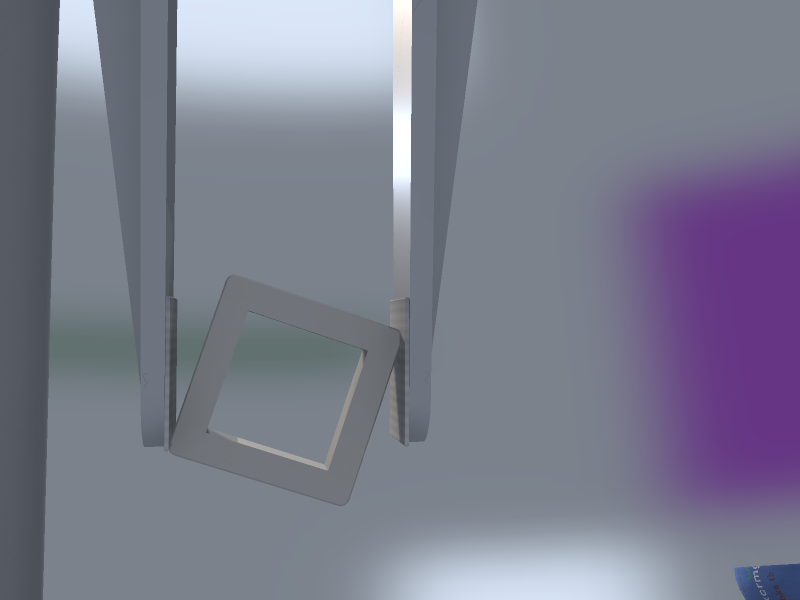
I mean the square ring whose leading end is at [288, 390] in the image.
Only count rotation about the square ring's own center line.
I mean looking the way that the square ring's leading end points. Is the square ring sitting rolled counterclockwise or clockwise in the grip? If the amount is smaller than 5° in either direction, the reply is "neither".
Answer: Counterclockwise
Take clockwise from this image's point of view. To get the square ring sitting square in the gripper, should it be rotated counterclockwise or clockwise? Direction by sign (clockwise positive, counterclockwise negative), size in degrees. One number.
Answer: -18
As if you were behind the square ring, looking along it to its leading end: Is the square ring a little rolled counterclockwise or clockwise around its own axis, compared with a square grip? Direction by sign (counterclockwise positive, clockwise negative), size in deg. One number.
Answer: +18
